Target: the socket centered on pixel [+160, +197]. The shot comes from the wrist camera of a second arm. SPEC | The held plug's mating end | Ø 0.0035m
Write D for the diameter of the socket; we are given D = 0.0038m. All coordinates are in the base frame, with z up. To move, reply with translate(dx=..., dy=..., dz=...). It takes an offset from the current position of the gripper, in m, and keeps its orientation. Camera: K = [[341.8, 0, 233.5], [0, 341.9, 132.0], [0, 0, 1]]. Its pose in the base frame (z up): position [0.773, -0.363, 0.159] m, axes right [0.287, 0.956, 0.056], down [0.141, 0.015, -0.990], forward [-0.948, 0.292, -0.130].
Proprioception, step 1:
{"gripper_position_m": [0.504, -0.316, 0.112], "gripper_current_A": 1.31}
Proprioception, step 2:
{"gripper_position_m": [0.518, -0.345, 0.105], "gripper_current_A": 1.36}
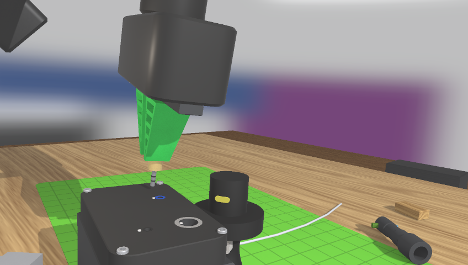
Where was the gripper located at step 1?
[0.504, -0.316, 0.112]
